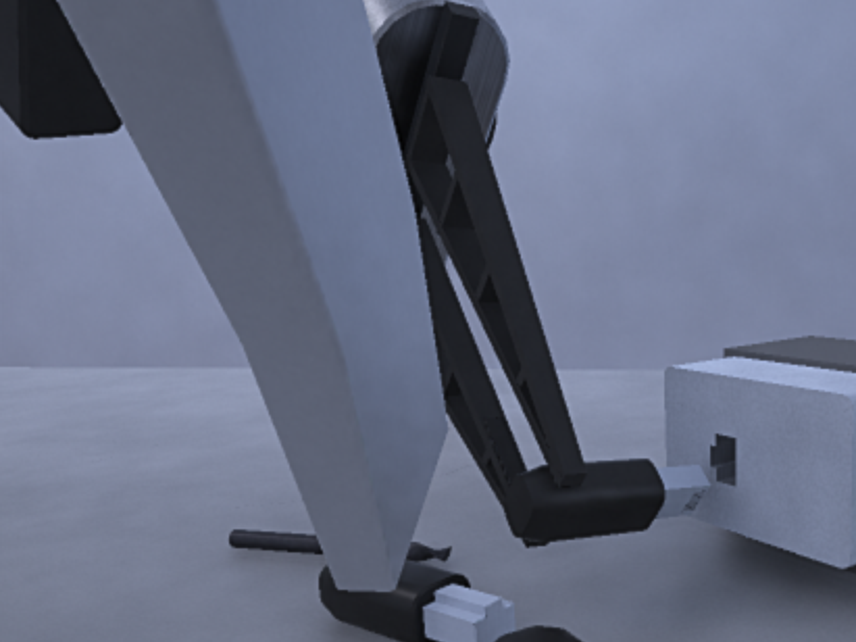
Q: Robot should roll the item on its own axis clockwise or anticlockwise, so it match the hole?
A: anticlockwise

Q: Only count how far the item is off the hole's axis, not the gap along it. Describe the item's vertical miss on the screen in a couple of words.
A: Too far down

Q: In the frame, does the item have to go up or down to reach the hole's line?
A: It has to go up in the frame.

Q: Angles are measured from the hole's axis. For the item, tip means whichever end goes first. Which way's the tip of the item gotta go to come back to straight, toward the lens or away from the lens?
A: Away

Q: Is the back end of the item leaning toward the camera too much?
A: No

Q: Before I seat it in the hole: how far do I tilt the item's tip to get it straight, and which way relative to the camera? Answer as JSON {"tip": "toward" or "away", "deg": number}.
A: {"tip": "away", "deg": 2}

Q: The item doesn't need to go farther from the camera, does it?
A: No, it doesn't.

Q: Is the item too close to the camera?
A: No.

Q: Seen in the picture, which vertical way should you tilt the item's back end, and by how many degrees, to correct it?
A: Down, 8°
